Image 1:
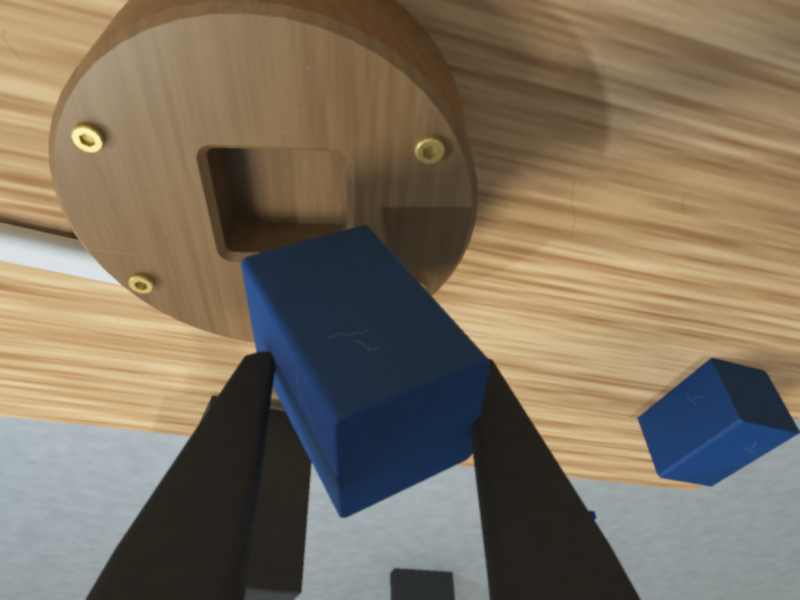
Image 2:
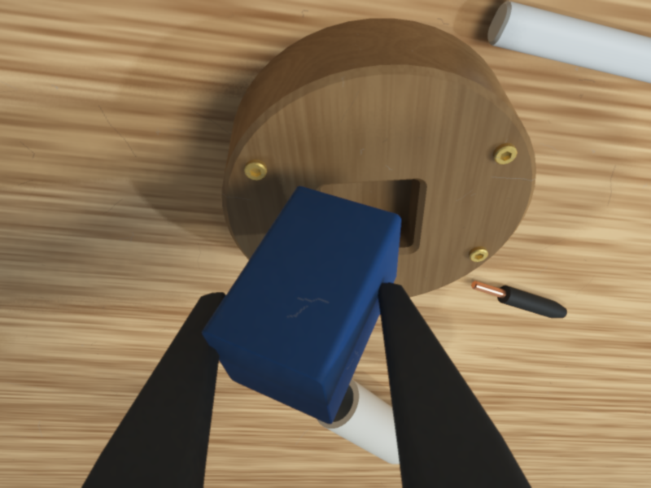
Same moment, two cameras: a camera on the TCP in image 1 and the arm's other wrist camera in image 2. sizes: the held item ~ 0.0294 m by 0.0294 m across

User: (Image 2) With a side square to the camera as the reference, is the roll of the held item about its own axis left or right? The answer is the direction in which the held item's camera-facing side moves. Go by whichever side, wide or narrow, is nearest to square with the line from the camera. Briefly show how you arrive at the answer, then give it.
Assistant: Across its tip, its midline runs from (302, 219) to (399, 249)
Square to the camera, that would run from (302, 209) to (395, 258)
So it's rolled about 19° left
Answer: Left
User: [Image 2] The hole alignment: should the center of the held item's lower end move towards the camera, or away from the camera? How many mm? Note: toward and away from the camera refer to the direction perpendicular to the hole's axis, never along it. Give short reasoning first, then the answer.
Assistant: Image 2: tip at (349, 233), hole at (370, 221)
Image 1: tip at (311, 292), hole at (281, 210)
Let g be the gap along the axis, d the offset away from image 2's camera, and s the offset to the right in image 2
s ≈ -6.7 mm
In image 2 it looks 2.5 mm out along the axis: 0.7 g + 0.71 d + 0.02 s = 2.5
In image 1 it looks 17.0 mm out along the axis: 0.63 g - 0.74 d + 0.22 s = 17.0
Solving: g = 15.6 mm, d = -11.7 mm
Answer: Away, 11.7 mm
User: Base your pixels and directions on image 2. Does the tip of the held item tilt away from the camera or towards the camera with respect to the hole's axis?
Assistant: Towards
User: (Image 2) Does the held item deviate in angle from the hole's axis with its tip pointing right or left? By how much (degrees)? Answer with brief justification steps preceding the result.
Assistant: Tip at (349, 233)
30 mm back along its center line: (301, 323)
If it were straight, that would be at (357, 324)
The difference has a component of 56.8 px left
At about 4.12 px/mm, that's 56.8 / 4.12 = 13.8 mm
Its rear end leans asin(13.8 / 30) = 27° that way, so its tip points right
Answer: Right, 27°
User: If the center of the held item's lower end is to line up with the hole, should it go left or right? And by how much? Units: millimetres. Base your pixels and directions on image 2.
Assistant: Right, 6.7 mm
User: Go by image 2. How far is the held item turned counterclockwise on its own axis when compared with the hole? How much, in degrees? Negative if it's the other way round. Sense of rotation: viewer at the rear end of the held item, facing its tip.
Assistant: 0
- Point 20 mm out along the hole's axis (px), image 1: (271, 270)
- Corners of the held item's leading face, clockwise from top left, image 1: (239, 257), (369, 222), (369, 320), (257, 358)
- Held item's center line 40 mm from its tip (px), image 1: (396, 417)
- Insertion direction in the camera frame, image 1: [-0.03, -0.73, 0.68]
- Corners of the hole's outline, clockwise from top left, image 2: (320, 188), (421, 182), (413, 250), (325, 256)
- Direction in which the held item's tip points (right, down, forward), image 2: [0.42, -0.75, 0.52]
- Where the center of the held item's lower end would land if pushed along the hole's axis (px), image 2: (345, 197)
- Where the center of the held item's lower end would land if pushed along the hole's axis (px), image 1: (316, 247)
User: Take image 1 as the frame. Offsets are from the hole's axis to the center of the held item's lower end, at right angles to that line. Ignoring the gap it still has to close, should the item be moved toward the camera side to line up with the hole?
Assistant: Yes
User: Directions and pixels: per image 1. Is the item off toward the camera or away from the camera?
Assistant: away from the camera
